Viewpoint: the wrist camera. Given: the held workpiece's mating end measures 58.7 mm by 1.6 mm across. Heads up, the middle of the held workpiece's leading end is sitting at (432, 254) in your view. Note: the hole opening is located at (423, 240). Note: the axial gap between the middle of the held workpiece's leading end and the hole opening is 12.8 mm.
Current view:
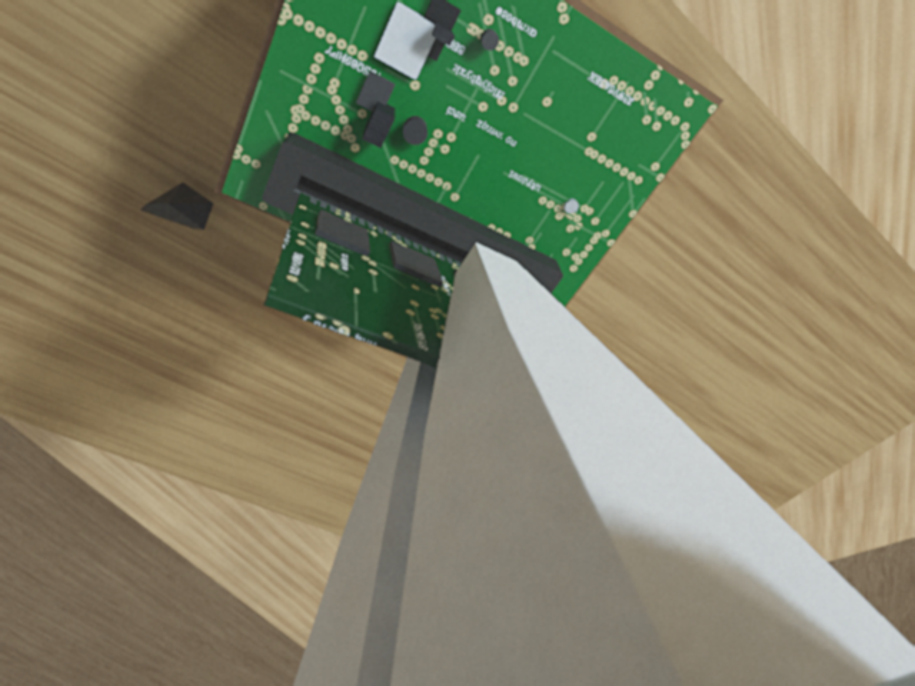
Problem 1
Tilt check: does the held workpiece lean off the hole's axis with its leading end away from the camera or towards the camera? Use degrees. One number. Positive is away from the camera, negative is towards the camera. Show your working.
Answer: Leading end at (432, 254)
20 mm back along its center line: (447, 289)
If it were straight, that would be at (437, 305)
The difference has a component of 13.8 px towards the camera
At about 4.6 px/mm, that's 13.8 / 4.6 = 3.0 mm
Its tail end leans asin(3.0 / 20) = 9° that way, so its leading end points away from the camera
=> 9

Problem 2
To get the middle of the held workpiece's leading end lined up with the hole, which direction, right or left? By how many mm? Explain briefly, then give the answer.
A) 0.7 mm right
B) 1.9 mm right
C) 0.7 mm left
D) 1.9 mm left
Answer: Leading end at (432, 254), hole at (423, 240)
Gap along the axis ≈ 12.8 mm
Pushed straight in, it lands at (430, 228)
Its miss has a component of 8.2 px right
Scale that way ≈ 4.29 px/mm
Offset = 8.2 / 4.29 = 1.9 mm
=> D
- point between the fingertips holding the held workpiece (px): (463, 295)
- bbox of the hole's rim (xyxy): [295, 176, 533, 293]
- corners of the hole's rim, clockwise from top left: (300, 176), (533, 283), (526, 293), (295, 189)
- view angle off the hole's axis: 27°
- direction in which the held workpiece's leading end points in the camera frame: [-0.17, -0.45, 0.88]
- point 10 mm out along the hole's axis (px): (424, 260)
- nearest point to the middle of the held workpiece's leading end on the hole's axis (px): (424, 266)
